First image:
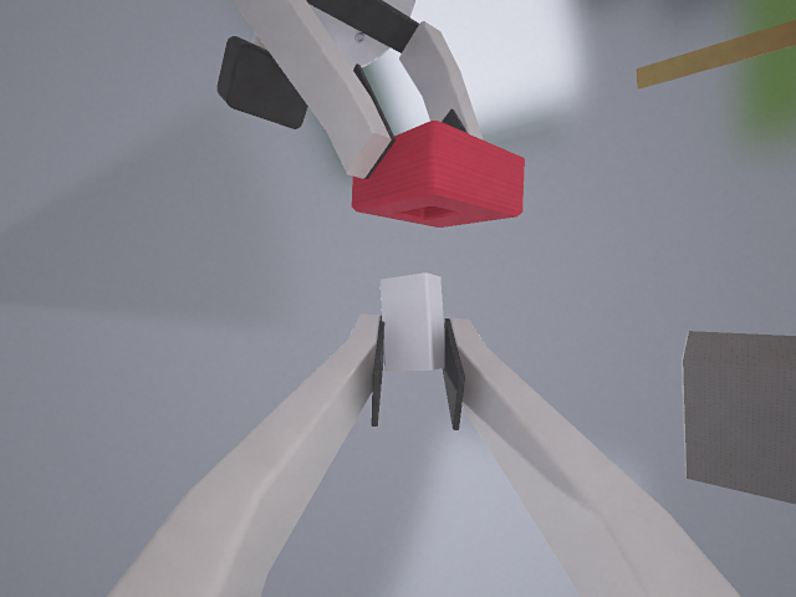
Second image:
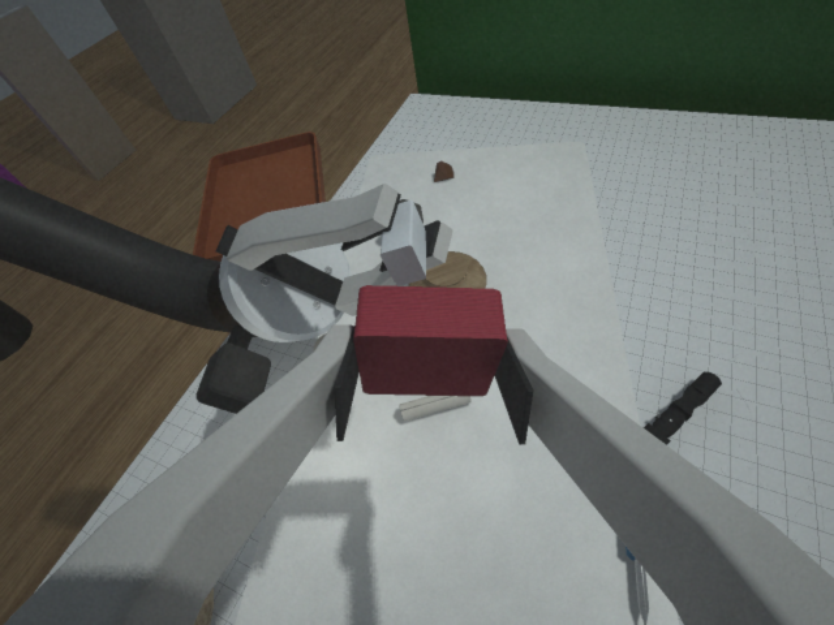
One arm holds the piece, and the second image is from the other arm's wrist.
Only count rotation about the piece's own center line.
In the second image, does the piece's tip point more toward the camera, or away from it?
Toward
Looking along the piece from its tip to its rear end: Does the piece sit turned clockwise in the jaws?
Yes
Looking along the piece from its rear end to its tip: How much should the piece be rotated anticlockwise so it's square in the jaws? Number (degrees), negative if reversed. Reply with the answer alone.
-29
